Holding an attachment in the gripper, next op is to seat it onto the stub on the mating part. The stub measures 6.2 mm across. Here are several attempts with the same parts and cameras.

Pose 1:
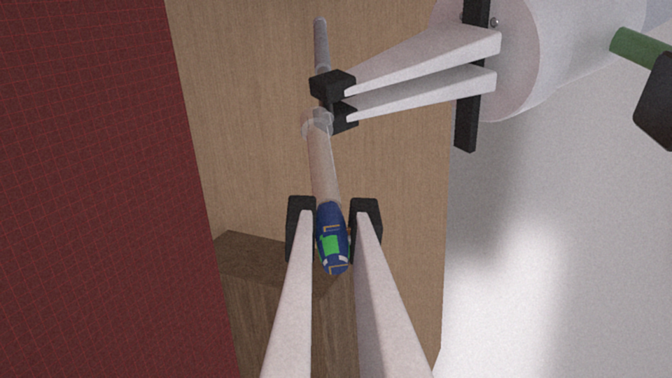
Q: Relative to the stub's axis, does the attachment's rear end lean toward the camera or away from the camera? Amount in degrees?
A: away, 9 deg
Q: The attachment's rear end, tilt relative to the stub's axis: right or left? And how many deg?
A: right, 3 deg
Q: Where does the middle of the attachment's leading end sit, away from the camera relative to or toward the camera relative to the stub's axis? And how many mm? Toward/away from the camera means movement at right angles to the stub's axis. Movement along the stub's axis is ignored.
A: toward, 0.8 mm
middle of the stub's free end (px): [326, 119]
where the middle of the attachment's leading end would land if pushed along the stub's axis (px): [315, 117]

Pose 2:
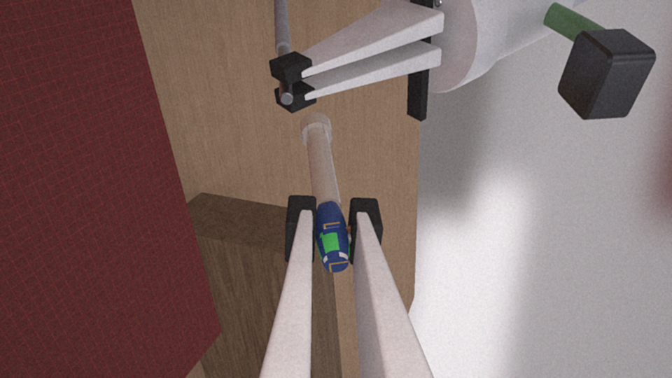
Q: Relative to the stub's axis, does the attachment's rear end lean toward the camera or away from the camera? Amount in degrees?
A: 0 deg
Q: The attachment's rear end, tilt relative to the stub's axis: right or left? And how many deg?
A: 0 deg
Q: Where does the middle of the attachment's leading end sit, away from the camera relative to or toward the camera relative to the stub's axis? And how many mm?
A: toward, 1.1 mm
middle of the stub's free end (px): [286, 99]
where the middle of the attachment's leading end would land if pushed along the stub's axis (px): [310, 94]

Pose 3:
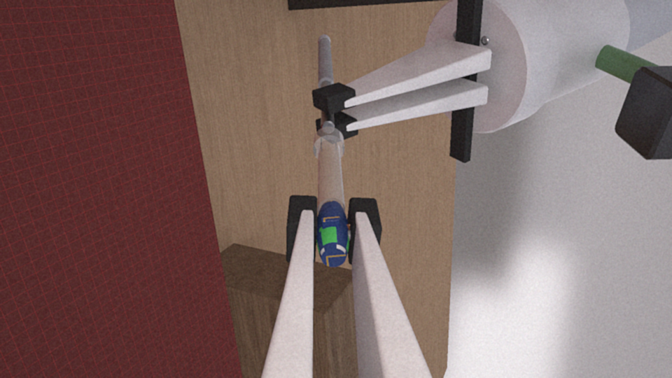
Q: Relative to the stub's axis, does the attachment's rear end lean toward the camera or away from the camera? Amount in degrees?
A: 0 deg
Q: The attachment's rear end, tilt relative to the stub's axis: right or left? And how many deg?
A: 0 deg
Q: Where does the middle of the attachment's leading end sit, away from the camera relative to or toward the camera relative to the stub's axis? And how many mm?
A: 0.0 mm
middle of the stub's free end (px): [327, 127]
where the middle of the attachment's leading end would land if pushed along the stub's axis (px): [327, 127]

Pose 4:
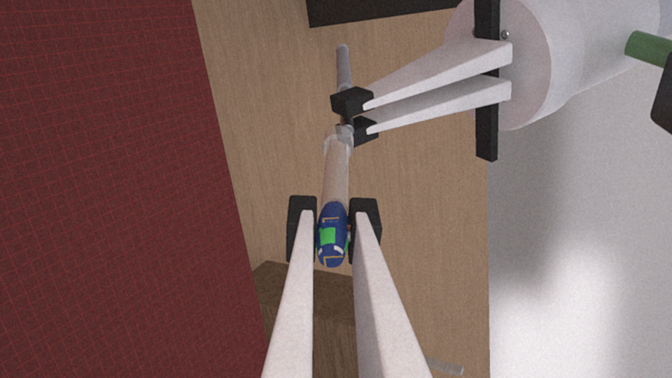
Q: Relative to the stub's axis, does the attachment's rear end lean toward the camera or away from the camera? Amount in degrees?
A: away, 3 deg
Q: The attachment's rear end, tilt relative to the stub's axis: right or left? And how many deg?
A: left, 2 deg
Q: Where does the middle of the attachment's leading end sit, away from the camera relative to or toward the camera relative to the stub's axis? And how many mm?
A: toward, 0.9 mm
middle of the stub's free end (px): [347, 131]
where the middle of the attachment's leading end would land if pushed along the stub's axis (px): [338, 130]

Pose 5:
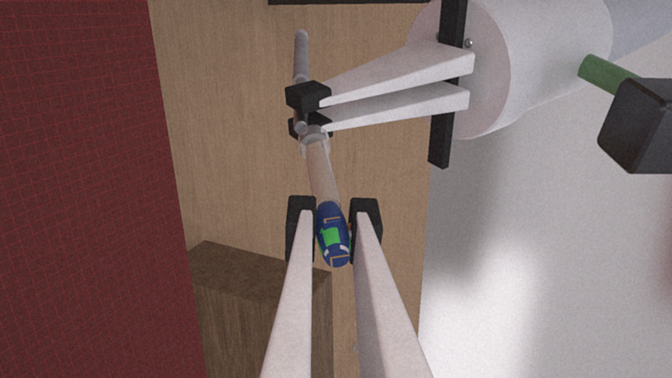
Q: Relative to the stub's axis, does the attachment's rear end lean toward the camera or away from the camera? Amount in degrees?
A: away, 1 deg
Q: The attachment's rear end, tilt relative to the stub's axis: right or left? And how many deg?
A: right, 4 deg
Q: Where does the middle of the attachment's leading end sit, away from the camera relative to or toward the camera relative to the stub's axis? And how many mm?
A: away, 4.5 mm
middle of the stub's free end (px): [300, 128]
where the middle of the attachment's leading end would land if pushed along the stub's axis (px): [313, 137]

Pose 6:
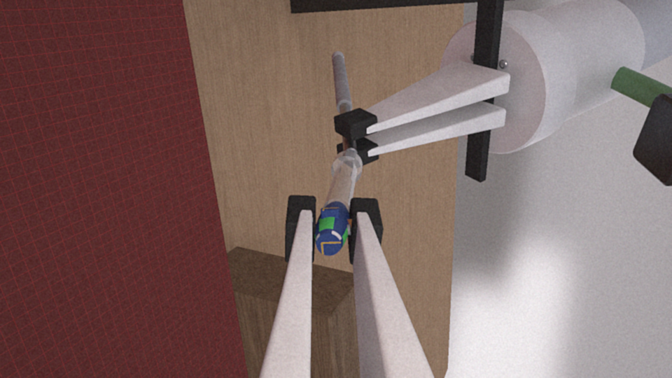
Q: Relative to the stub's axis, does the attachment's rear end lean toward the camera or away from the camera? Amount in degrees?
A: toward, 13 deg
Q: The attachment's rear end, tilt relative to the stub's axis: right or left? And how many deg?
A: left, 6 deg
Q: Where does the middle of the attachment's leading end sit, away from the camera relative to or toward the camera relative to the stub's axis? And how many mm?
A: toward, 0.3 mm
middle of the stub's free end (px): [350, 154]
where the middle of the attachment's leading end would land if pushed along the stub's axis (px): [346, 154]

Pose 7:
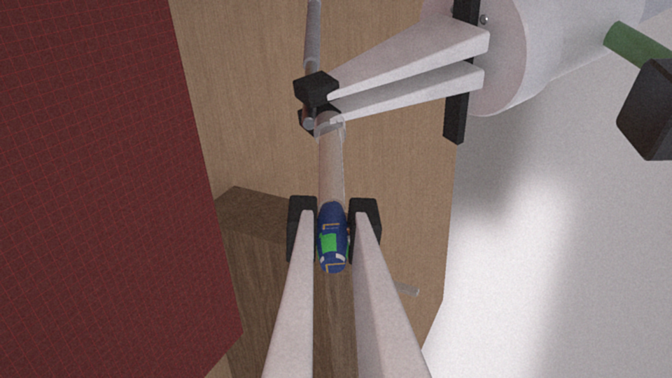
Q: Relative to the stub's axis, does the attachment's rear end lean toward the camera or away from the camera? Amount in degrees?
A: 0 deg
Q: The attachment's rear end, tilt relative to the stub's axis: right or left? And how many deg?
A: 0 deg
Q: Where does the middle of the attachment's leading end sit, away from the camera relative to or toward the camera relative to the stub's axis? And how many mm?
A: toward, 2.5 mm
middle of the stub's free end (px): [308, 124]
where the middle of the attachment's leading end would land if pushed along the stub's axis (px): [329, 119]

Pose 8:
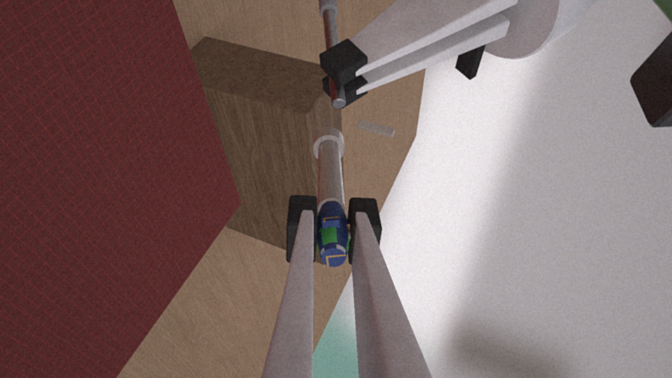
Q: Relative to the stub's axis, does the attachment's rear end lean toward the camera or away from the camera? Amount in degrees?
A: toward, 29 deg
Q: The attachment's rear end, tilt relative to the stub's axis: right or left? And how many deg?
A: left, 1 deg
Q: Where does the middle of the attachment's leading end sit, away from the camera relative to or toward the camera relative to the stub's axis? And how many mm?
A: away, 6.2 mm
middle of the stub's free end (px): [338, 104]
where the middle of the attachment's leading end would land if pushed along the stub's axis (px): [326, 114]
